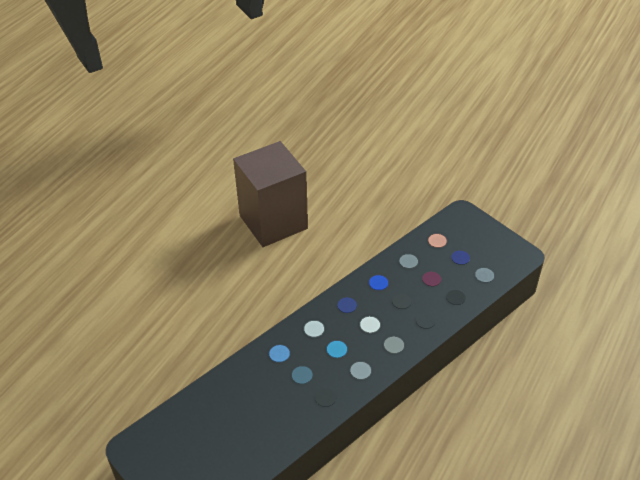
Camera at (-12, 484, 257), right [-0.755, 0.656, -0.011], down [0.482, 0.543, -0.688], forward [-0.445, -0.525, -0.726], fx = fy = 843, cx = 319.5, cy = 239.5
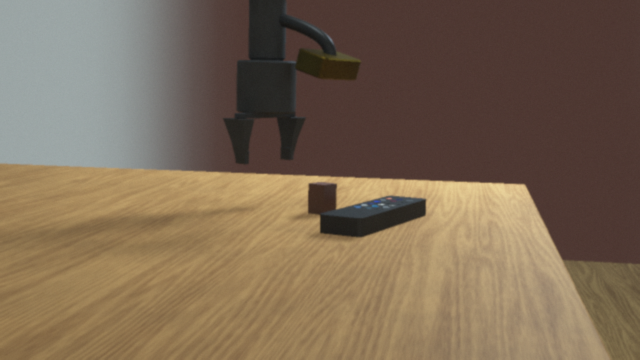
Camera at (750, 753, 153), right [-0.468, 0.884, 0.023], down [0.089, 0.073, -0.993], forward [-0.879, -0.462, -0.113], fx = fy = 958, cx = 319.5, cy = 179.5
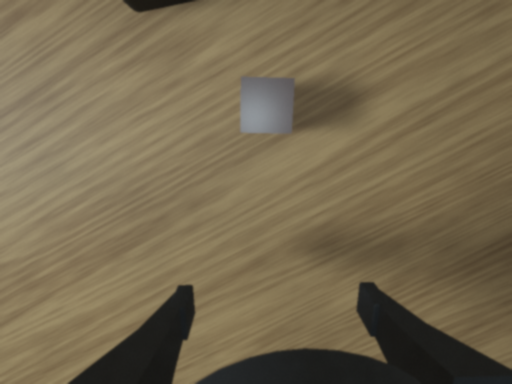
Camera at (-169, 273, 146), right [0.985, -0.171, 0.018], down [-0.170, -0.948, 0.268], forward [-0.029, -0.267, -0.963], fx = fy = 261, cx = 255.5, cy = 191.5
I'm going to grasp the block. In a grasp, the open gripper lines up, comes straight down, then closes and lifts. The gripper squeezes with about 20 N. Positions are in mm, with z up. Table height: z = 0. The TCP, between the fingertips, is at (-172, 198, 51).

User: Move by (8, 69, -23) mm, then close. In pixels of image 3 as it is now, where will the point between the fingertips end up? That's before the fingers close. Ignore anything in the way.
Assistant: (265, 130)

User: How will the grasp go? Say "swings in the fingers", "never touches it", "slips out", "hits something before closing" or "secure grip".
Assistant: secure grip

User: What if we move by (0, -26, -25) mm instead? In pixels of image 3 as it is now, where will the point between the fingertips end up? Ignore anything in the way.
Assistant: (279, 307)

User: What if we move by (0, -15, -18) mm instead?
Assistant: (277, 298)

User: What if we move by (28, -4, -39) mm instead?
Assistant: (319, 251)
